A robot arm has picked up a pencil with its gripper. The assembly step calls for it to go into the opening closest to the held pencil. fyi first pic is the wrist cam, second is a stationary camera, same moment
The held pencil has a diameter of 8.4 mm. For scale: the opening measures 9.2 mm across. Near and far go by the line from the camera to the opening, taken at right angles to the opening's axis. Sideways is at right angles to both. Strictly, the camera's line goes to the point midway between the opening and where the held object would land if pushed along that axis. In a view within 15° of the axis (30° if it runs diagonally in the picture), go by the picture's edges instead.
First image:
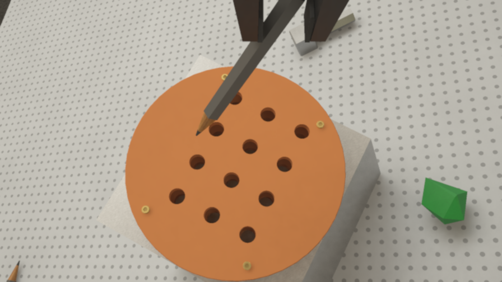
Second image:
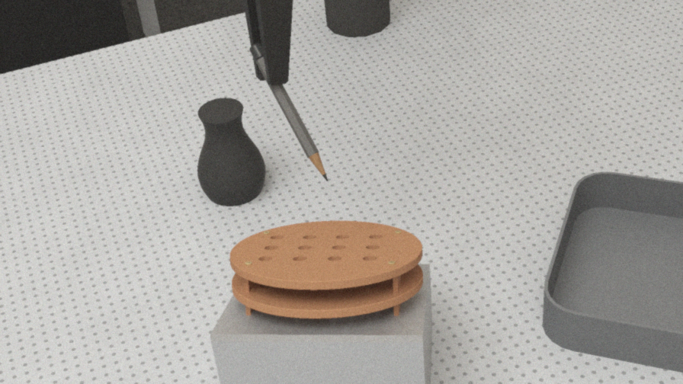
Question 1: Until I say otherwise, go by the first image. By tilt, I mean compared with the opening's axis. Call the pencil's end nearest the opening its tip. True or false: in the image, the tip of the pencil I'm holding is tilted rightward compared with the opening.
False
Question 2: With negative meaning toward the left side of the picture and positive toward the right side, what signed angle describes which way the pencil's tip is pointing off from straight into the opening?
-32°
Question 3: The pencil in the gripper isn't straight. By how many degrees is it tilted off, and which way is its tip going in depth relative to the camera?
5°, tip toward the camera
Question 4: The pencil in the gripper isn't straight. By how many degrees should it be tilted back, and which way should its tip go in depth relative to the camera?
5°, tip away from the camera
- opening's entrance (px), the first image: [197, 161]
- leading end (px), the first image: [196, 135]
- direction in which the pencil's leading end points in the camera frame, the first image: [-0.46, 0.52, 0.72]
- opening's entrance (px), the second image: [334, 258]
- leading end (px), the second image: [327, 181]
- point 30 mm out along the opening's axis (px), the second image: [332, 213]
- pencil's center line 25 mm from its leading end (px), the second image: [308, 146]
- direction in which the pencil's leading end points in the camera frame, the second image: [0.47, 0.88, -0.09]
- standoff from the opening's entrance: 50.1 mm
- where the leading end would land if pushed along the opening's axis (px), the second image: [331, 256]
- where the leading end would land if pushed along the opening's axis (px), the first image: [206, 161]
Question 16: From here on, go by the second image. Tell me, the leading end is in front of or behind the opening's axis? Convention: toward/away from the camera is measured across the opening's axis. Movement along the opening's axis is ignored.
behind
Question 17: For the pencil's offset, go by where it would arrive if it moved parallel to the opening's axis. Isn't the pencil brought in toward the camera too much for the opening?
No
